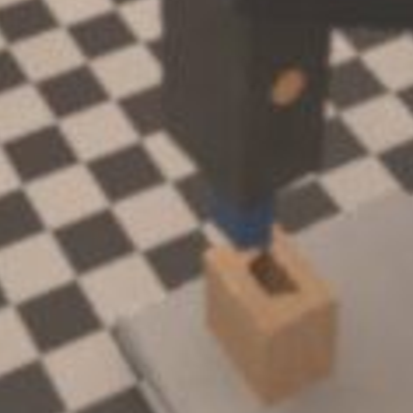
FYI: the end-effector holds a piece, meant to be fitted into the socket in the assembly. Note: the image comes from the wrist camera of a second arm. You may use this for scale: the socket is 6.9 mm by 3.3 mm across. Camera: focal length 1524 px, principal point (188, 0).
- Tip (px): (238, 232)
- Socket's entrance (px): (270, 274)
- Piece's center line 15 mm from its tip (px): (241, 124)
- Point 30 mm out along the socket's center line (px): (274, 59)
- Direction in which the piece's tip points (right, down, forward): [0.00, 0.73, 0.68]
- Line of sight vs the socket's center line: 39°
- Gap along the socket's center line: 1.10 cm
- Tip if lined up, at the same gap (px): (271, 202)
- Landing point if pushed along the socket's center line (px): (238, 303)
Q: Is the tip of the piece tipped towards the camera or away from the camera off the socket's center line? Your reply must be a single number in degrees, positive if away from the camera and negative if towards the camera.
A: +1
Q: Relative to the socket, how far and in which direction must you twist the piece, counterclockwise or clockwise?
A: Twist it 6° clockwise.
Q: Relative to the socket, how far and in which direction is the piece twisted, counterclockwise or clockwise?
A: It's twisted 6° counterclockwise.
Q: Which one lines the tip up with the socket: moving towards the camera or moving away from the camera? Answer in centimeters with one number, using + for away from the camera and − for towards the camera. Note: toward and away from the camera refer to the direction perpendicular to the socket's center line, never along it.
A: +0.38
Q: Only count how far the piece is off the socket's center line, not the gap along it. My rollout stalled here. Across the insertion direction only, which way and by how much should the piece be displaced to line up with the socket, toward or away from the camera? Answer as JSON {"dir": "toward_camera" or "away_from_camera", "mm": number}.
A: {"dir": "away_from_camera", "mm": 3.8}
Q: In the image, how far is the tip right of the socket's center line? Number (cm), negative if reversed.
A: -0.32
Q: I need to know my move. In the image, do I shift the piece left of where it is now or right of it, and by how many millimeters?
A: Right of it, 3.2 mm
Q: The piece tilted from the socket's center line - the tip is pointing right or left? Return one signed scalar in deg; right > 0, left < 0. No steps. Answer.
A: -1
